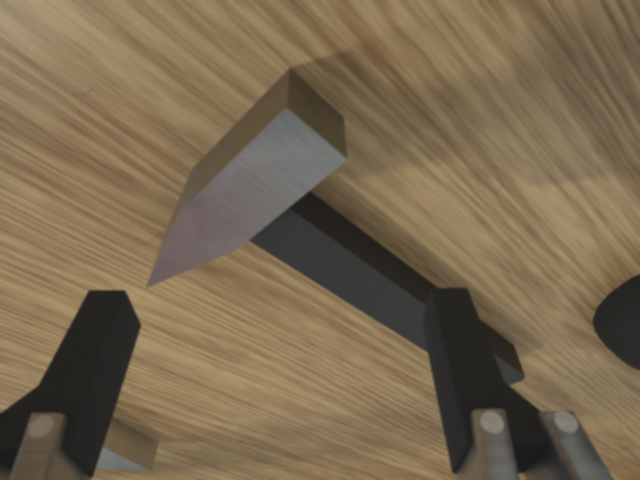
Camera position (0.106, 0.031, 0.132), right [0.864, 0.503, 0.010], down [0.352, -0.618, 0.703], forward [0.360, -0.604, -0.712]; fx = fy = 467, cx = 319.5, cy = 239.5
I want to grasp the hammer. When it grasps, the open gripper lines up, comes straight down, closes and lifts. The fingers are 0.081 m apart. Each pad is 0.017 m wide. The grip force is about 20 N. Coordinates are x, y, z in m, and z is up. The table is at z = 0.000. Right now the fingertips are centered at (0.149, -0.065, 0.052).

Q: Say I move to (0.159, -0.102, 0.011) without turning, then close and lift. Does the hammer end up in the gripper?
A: No.

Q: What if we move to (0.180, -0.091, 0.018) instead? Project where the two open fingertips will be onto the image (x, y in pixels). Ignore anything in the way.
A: (219, 296) and (428, 295)

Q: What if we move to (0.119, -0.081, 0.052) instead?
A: (8, 308) and (302, 306)
